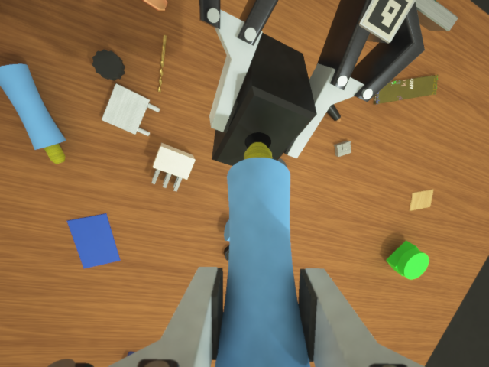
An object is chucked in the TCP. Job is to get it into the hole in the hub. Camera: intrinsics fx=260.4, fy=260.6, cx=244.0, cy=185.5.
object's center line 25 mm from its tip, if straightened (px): (258, 193)
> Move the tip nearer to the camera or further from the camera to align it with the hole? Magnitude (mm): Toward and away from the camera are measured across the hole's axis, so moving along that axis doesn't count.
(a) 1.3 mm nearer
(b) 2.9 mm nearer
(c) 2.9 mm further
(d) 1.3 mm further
c
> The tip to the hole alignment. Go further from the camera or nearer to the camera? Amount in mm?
2.9 mm further
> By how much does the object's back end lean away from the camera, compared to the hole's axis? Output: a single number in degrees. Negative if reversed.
0
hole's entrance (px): (257, 142)
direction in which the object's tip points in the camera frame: [0.02, -0.80, 0.59]
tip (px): (257, 148)
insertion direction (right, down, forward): [0.02, -0.80, 0.59]
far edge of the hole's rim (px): (258, 151)
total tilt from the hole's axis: 0 degrees
